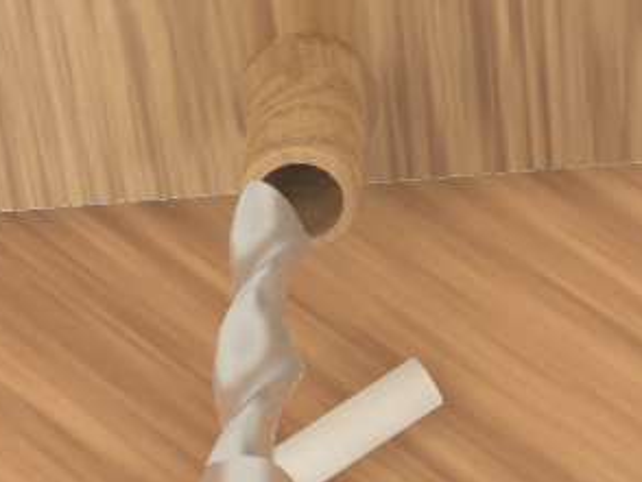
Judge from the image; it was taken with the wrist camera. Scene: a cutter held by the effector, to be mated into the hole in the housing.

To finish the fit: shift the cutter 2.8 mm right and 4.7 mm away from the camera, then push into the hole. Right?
Yes. It's already straight, so go ahead.
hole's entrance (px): (299, 201)
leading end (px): (273, 210)
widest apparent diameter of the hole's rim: 89 px
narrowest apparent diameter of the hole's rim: 76 px
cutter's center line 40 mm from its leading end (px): (252, 438)
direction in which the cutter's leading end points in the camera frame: [0.06, -0.48, 0.87]
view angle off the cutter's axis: 31°
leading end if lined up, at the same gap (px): (296, 248)
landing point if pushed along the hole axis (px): (278, 164)
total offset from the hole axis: 5.4 mm
